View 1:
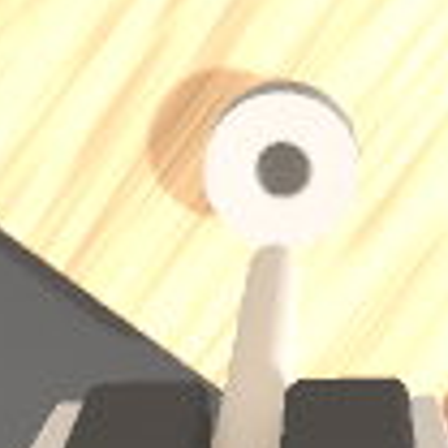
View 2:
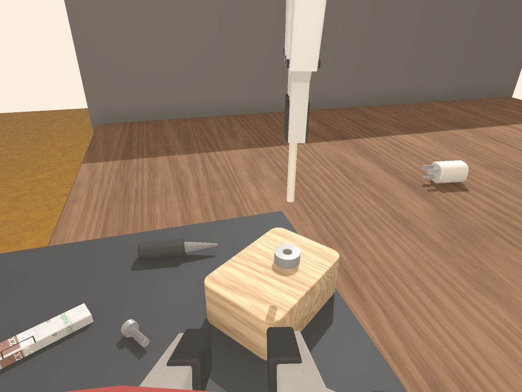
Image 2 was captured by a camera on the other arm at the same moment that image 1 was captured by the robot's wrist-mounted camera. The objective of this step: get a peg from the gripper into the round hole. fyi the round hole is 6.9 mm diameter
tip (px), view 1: x=274, y=270
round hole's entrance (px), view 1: x=281, y=170
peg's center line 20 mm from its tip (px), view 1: x=265, y=335
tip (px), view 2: x=290, y=200
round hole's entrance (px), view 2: x=287, y=251
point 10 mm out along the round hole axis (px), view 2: x=287, y=240
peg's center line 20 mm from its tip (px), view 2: x=291, y=174
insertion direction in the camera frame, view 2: [-0.01, 0.88, 0.47]
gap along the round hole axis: 44 mm
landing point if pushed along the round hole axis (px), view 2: x=287, y=251
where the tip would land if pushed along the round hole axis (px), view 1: x=287, y=172
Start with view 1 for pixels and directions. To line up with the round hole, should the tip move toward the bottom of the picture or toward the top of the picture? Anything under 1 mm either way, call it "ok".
ok
